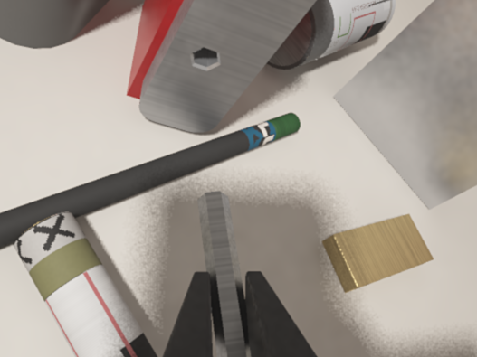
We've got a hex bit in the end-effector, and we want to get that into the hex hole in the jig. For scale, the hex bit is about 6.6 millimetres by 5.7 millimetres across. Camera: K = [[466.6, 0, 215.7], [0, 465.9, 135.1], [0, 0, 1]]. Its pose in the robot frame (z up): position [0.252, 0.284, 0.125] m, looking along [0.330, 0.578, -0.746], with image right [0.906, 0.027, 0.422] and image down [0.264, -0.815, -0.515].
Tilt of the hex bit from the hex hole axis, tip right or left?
Left
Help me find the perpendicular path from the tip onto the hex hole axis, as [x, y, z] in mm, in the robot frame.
[-3.0, 0.0, -0.9]
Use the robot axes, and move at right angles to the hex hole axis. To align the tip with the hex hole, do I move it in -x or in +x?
-x
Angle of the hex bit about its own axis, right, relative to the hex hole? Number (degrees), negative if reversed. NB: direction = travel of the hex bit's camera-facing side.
-24
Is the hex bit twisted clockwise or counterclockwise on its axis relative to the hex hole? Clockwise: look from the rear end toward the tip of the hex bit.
Counterclockwise
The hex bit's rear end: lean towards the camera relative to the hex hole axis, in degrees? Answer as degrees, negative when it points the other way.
-3
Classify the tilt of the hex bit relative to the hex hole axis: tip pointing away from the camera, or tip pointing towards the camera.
Towards
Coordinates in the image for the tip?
(212, 196)
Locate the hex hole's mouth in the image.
(205, 59)
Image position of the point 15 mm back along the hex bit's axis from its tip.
(222, 266)
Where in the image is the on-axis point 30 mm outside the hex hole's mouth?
(200, 156)
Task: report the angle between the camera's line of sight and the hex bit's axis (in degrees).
66
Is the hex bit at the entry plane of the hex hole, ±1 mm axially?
No
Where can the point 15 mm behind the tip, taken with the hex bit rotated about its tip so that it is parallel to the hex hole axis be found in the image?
(210, 265)
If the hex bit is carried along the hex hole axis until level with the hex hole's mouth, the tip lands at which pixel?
(217, 60)
